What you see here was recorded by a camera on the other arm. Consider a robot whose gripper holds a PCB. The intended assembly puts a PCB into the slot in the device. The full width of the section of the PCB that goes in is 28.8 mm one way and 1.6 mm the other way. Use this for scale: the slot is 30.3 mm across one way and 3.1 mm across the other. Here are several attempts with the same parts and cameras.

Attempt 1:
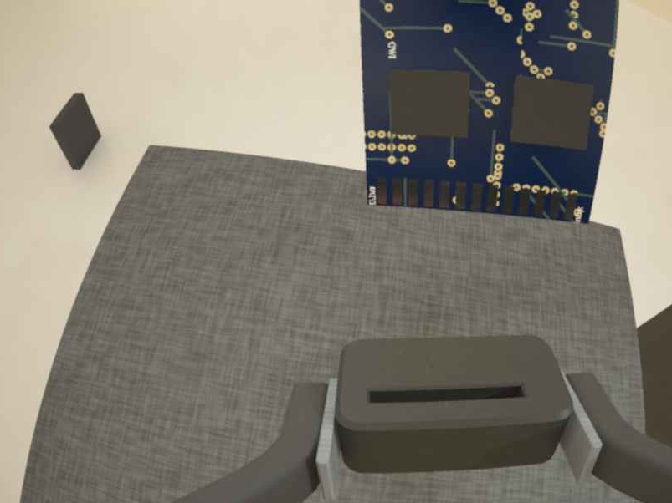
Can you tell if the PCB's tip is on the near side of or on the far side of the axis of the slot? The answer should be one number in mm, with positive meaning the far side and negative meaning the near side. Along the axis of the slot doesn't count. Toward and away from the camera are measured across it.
-5.6

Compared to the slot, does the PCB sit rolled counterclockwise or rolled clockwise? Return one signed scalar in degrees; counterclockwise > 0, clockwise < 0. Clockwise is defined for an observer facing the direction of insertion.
-12
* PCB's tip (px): (478, 210)
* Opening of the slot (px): (447, 393)
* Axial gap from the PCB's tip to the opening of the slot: 40.4 mm

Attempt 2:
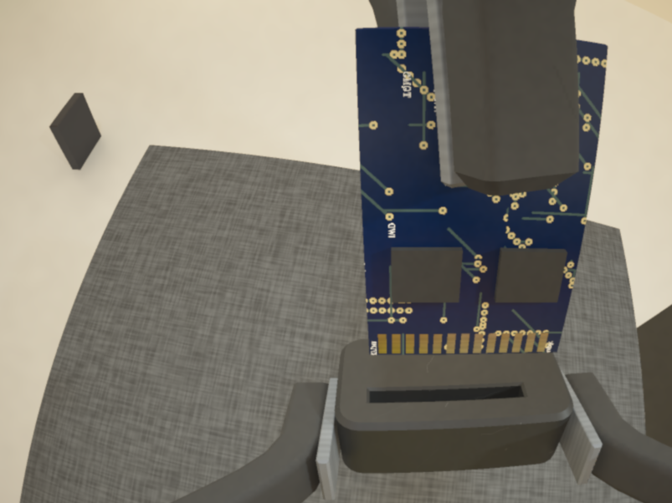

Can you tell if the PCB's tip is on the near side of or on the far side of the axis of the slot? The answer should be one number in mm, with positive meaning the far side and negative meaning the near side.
-8.3

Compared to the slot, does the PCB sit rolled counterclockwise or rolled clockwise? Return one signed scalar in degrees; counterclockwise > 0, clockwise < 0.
-2

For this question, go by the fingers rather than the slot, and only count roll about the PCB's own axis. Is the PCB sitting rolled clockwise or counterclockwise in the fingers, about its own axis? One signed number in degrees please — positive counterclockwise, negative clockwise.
-21
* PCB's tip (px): (465, 351)
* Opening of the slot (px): (447, 393)
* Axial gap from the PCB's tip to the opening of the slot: 18.6 mm

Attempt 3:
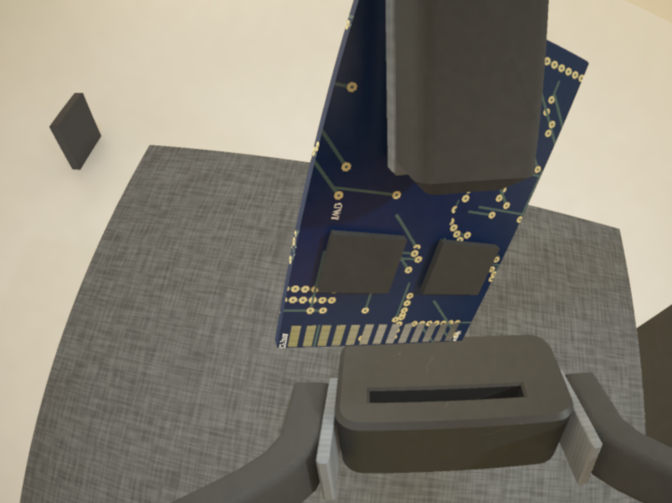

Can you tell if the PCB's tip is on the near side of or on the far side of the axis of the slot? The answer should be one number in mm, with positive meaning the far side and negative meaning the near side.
-11.0

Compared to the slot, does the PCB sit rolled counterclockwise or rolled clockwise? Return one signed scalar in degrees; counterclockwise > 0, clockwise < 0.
21

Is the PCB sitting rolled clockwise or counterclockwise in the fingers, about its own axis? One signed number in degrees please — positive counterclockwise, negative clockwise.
8
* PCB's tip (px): (376, 341)
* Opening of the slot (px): (447, 393)
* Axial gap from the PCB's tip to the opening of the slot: 22.2 mm

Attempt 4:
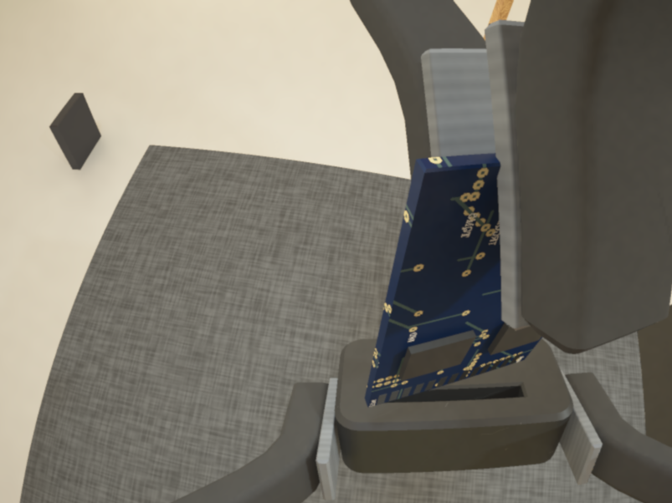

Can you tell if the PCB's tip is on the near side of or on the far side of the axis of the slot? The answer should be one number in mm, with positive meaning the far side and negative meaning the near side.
-7.4

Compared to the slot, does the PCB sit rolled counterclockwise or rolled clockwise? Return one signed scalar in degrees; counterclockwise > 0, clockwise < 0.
20

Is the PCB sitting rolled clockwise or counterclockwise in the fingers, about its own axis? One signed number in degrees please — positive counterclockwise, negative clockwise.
3
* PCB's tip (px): (449, 379)
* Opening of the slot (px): (447, 393)
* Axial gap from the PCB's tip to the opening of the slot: 11.5 mm

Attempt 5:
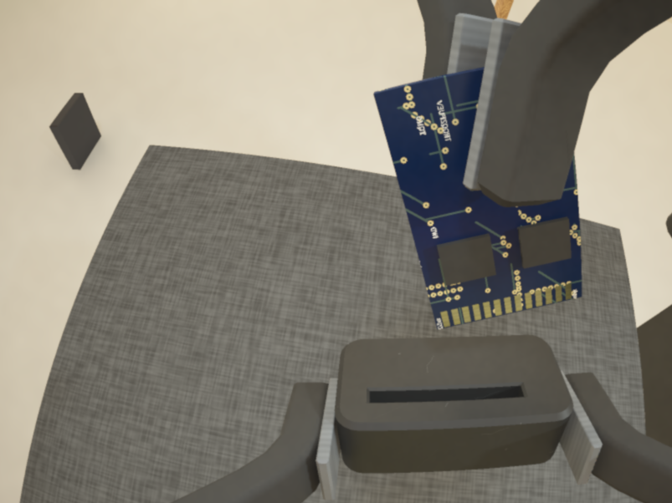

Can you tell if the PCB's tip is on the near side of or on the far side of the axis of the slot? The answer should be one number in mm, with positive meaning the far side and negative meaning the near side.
10.7

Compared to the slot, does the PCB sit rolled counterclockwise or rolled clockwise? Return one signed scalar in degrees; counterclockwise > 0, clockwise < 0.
0

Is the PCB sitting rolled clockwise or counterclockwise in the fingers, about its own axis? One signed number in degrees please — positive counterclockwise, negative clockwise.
-23
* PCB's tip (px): (510, 311)
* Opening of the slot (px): (447, 393)
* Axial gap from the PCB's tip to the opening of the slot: 13.6 mm

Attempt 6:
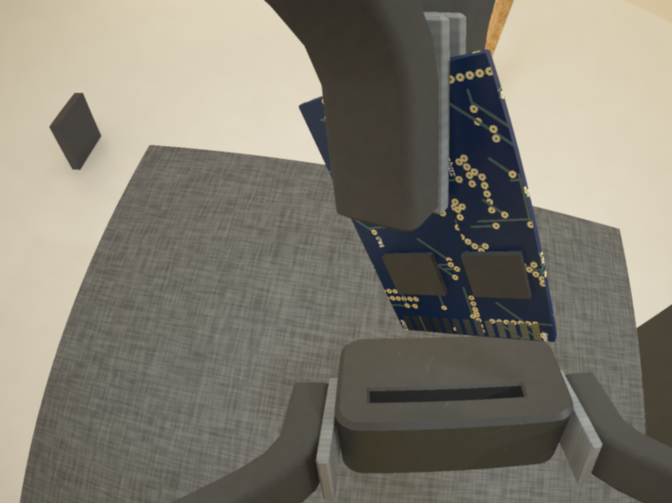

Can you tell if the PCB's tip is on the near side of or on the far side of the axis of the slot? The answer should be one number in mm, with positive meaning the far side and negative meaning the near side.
1.1

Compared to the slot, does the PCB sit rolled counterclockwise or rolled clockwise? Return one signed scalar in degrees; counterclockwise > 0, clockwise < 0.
-30

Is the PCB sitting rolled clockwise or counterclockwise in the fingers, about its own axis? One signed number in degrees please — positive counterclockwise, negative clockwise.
0
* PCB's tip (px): (475, 333)
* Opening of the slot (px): (447, 393)
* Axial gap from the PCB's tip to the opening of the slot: 14.7 mm

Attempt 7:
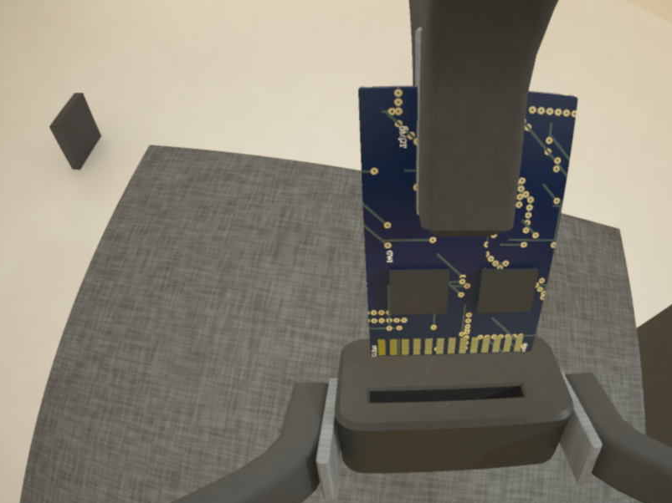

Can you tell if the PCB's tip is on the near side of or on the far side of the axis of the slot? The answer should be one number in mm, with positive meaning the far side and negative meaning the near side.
0.0

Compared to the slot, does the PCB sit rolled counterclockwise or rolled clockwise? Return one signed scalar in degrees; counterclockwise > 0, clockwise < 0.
0

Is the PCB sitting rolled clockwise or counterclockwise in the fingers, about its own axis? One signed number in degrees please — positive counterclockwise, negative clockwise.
0
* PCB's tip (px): (452, 352)
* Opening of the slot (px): (447, 393)
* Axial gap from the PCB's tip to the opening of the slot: 10.8 mm
